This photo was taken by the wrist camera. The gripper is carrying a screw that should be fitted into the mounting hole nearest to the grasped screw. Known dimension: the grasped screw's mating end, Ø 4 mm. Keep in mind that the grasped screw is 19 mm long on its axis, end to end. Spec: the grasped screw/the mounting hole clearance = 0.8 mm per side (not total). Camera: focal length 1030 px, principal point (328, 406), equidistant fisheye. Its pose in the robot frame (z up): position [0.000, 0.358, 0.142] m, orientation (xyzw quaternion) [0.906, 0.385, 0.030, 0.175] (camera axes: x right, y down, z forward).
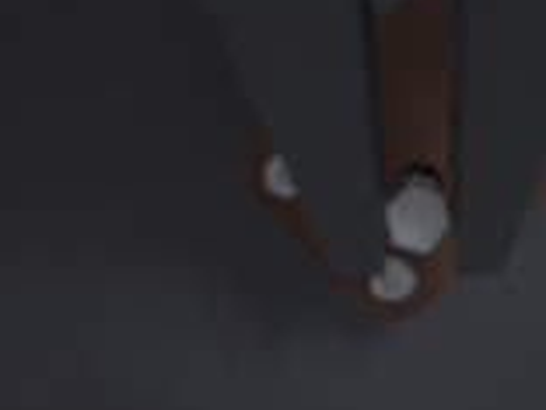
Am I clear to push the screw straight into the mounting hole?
Yes. It's lined up and straight, so slide it straight in.

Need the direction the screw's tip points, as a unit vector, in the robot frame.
[0.00, 0.00, -1.00]

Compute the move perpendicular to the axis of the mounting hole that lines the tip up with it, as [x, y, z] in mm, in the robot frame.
[0.5, 0.1, 0.0]

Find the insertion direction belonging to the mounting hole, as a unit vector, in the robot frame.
[0.00, 0.00, -1.00]

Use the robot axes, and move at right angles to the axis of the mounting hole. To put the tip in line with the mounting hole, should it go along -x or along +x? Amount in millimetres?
0.5 mm +x
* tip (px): (417, 190)
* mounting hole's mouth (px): (420, 185)
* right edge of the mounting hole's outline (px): (444, 185)
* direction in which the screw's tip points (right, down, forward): [0.08, -0.34, 0.94]
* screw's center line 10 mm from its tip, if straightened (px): (417, 204)
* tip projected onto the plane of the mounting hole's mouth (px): (417, 182)
